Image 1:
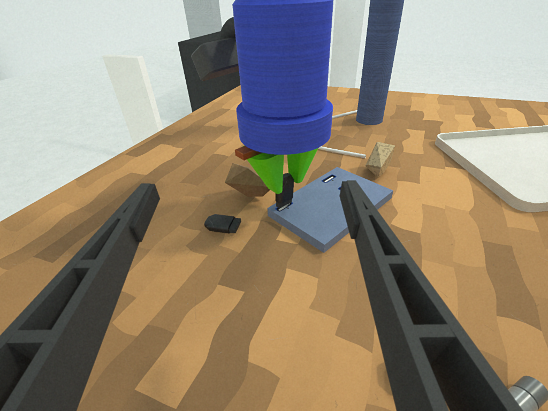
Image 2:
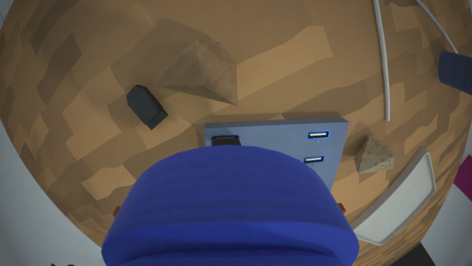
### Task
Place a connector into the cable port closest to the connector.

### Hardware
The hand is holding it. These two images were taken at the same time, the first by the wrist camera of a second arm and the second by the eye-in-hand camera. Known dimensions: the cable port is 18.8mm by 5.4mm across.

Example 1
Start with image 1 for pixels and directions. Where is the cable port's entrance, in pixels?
(284, 206)
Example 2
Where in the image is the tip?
(284, 204)
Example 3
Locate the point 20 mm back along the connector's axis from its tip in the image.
(284, 187)
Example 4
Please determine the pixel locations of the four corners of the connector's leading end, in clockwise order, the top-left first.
(275, 206), (288, 200), (292, 202), (279, 208)
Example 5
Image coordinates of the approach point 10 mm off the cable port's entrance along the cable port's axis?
(284, 198)
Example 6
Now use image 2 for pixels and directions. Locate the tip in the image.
(225, 141)
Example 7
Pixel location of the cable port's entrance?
(225, 140)
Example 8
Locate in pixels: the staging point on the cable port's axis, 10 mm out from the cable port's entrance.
(225, 146)
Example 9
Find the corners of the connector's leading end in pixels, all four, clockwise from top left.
(212, 138), (237, 137), (237, 143), (212, 145)
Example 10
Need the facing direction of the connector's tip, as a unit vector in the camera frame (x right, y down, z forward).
[-0.13, -0.39, 0.91]
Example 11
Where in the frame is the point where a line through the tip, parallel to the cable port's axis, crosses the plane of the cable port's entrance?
(225, 140)
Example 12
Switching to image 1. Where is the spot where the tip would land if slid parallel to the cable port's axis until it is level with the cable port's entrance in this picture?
(284, 205)
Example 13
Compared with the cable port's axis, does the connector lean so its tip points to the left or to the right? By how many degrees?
Left, 3 degrees
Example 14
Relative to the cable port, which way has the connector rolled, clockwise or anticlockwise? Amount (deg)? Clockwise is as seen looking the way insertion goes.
Clockwise, 3 degrees
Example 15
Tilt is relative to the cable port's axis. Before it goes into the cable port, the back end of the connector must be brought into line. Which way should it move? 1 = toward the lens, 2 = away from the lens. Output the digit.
1
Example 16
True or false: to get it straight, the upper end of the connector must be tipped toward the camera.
True
